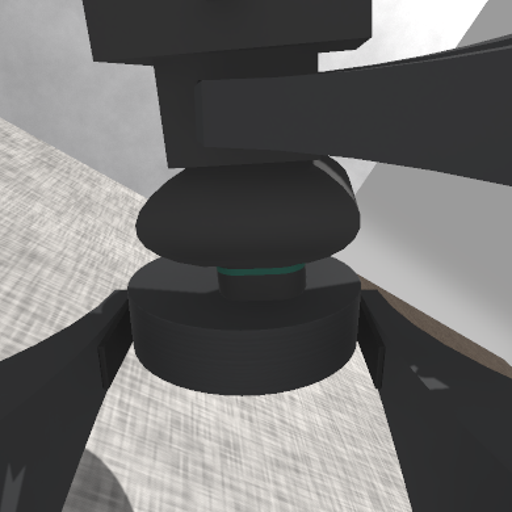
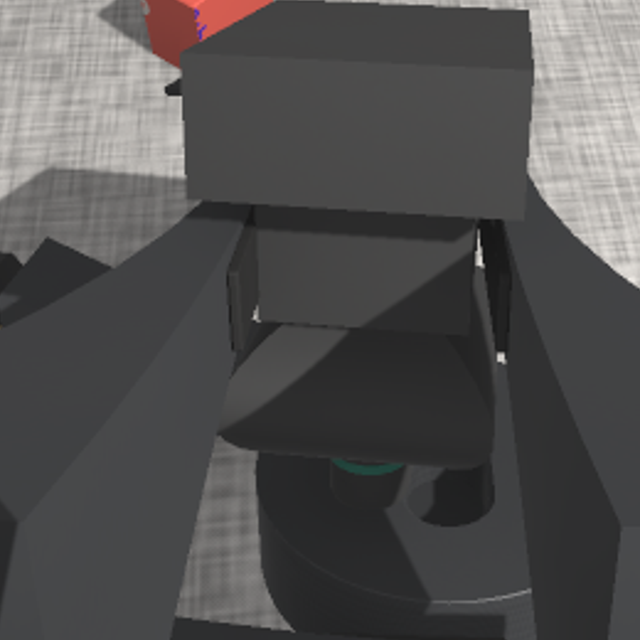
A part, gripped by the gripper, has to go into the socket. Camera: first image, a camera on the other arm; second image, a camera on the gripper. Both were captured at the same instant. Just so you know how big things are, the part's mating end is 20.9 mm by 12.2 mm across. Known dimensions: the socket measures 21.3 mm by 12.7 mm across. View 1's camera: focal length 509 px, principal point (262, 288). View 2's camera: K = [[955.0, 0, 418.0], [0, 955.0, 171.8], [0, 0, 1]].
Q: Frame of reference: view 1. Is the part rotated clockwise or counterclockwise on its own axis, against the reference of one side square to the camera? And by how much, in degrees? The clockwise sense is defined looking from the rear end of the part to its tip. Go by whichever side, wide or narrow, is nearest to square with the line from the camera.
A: Clockwise, 8°
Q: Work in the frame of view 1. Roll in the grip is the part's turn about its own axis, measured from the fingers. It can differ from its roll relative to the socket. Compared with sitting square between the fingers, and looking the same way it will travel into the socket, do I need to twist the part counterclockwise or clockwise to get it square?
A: counterclockwise
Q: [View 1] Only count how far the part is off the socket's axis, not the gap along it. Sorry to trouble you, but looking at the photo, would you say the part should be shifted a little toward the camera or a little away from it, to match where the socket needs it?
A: away
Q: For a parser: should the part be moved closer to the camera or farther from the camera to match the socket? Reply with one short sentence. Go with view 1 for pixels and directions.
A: It should be moved farther from the camera.
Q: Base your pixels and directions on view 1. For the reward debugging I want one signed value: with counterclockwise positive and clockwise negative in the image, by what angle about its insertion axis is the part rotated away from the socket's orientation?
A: -6°
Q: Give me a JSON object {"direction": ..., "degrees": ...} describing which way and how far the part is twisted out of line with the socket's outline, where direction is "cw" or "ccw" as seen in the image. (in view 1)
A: {"direction": "cw", "degrees": 6}
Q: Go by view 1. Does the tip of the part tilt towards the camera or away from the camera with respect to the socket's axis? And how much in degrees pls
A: Towards, 1°
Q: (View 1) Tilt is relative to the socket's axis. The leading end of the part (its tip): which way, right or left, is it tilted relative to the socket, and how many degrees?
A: Right, 4°
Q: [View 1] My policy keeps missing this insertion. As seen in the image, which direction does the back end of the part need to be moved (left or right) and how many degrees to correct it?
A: Right, 4 degrees
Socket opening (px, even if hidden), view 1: (262, 276)
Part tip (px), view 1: (262, 290)
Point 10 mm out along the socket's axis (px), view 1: (262, 239)
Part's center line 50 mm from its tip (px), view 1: (244, 62)
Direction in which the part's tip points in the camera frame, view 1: [0.07, 0.92, 0.37]
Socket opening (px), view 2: (447, 474)
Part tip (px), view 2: (373, 469)
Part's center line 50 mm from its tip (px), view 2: (379, 163)
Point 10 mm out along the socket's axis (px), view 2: (448, 421)
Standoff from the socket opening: 1 mm
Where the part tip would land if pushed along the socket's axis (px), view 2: (373, 474)
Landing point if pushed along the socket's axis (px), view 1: (262, 294)
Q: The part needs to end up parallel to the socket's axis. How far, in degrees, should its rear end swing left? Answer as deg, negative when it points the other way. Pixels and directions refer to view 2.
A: 1
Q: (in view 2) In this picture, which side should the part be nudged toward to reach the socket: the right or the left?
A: It should be nudged toward the right.
